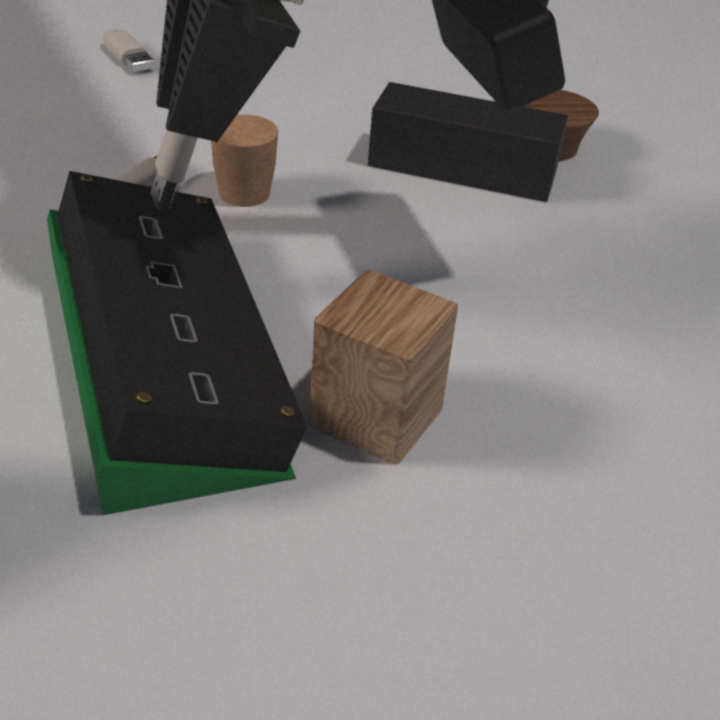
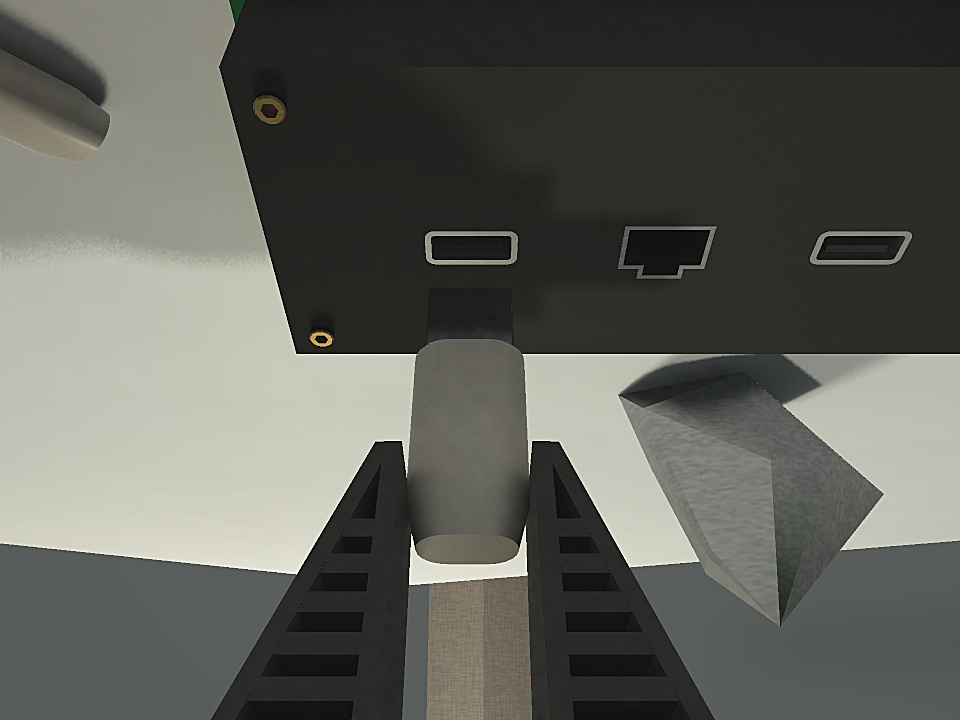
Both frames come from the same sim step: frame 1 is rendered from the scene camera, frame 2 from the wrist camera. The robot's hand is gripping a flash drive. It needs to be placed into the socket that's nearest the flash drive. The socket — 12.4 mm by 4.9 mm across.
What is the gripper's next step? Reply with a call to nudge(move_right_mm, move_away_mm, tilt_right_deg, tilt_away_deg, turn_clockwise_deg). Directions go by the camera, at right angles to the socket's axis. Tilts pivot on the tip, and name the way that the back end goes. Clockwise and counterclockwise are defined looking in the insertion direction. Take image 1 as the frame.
nudge(-0.1, -0.1, 0, 0, 0)

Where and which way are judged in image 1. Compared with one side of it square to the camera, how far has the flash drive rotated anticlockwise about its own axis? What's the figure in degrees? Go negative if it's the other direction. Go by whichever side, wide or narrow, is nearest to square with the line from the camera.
19
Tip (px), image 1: (159,202)
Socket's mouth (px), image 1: (150,227)
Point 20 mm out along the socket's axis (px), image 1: (166,179)
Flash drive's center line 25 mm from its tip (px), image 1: (179,139)
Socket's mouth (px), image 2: (471,247)
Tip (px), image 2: (470,297)
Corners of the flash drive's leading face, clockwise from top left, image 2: (429,286), (511,286), (510,307), (430,307)
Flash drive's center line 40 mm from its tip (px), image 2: (467,545)
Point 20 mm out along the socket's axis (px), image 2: (470,344)
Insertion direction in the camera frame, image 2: [0.00, -0.77, 0.64]
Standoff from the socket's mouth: 11 mm
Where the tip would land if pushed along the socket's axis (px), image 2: (471,247)
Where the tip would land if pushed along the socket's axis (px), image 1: (150,227)
